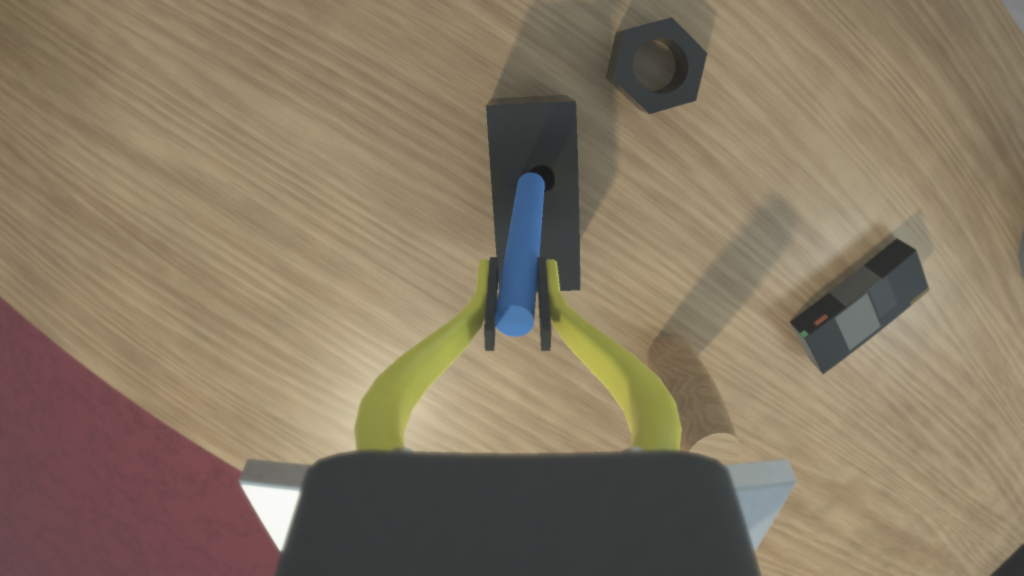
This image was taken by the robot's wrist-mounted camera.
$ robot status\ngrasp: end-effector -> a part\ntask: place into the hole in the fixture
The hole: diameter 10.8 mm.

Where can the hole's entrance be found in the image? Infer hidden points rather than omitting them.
(541, 179)
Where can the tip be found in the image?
(531, 184)
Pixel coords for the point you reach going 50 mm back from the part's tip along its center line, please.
(522, 252)
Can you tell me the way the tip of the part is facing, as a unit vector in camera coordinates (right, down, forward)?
[0.07, -0.58, 0.81]
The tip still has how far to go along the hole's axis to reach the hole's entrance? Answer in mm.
Can't tell exactly from nearly end-on: roughly 0 to 16 mm. A look from the side would help.
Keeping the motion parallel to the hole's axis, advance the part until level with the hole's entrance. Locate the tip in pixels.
(530, 182)
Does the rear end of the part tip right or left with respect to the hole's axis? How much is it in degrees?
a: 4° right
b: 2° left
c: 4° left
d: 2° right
c
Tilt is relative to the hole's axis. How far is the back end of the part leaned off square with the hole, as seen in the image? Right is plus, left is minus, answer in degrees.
-4°
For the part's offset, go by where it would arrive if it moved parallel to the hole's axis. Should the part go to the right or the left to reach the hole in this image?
The right
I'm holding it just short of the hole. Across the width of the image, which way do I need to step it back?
To the right.
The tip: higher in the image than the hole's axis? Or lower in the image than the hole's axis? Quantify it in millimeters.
lower, 1.5 mm
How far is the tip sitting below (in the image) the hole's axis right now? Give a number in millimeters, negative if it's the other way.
+1.5
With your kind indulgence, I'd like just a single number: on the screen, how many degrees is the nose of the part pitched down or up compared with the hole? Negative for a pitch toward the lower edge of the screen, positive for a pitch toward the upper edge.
+13°
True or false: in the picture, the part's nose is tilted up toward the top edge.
True
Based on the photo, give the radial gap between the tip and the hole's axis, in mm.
4.4 mm
